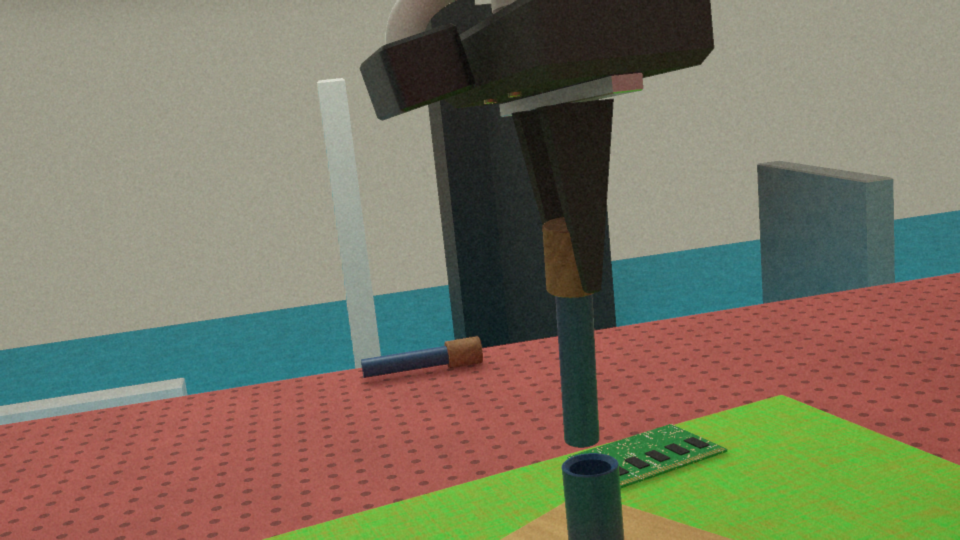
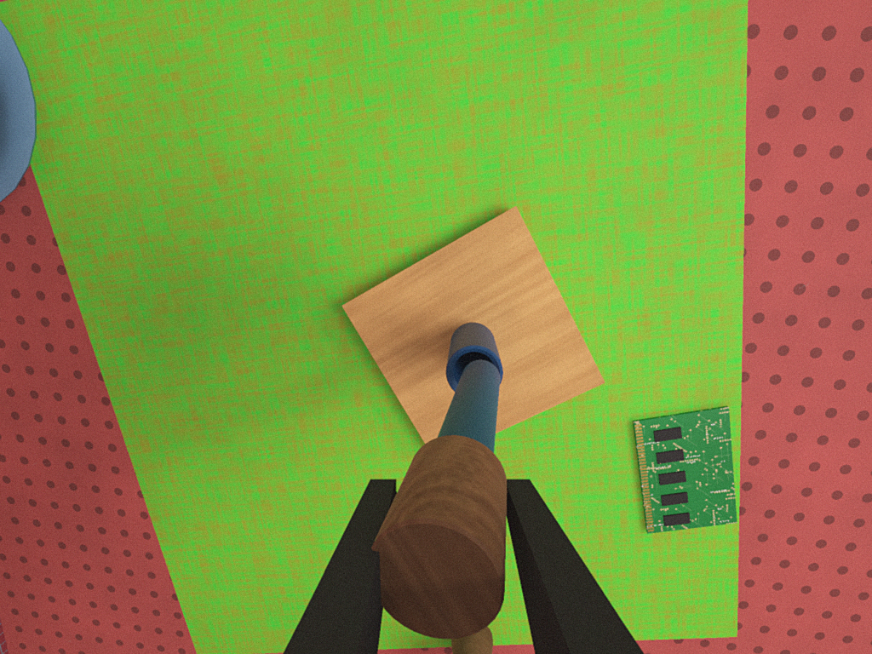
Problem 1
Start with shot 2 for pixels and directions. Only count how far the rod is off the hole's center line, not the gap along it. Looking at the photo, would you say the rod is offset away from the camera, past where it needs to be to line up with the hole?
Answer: No
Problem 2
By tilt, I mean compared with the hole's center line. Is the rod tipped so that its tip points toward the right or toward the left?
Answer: Its tip points toward the right.
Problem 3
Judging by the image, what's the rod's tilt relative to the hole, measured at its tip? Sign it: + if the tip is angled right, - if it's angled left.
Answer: 6°
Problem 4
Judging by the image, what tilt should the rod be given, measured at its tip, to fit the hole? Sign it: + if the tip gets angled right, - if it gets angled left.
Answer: -6°
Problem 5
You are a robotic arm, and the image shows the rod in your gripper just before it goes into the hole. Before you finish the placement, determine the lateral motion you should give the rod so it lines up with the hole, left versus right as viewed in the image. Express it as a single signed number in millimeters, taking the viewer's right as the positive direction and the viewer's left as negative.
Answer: -2 mm
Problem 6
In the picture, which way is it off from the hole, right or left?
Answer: right
